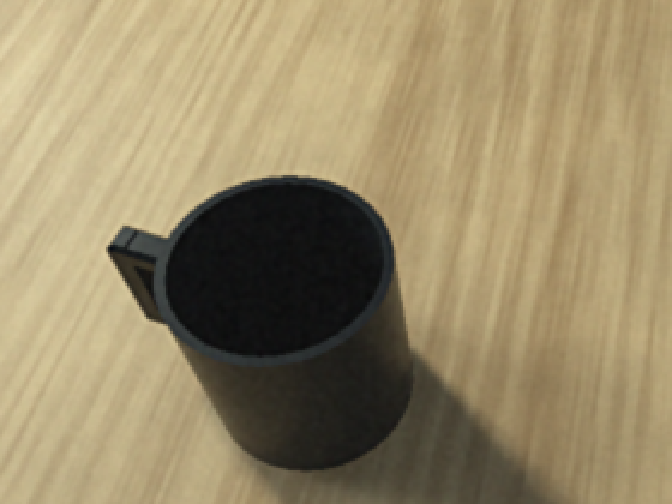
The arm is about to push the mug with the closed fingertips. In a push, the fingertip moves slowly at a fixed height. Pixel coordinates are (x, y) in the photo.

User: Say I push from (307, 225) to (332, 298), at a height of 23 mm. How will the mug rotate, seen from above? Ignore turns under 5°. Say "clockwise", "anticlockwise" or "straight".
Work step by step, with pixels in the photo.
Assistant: In the photo, it goes mostly down.
The center of mass is at (286, 333). Projected to the push's height, it's at (291, 347).
The push's line passes right of the center of mass.
Pushing down, right of the center of mass, turns it clockwise.
Answer: clockwise
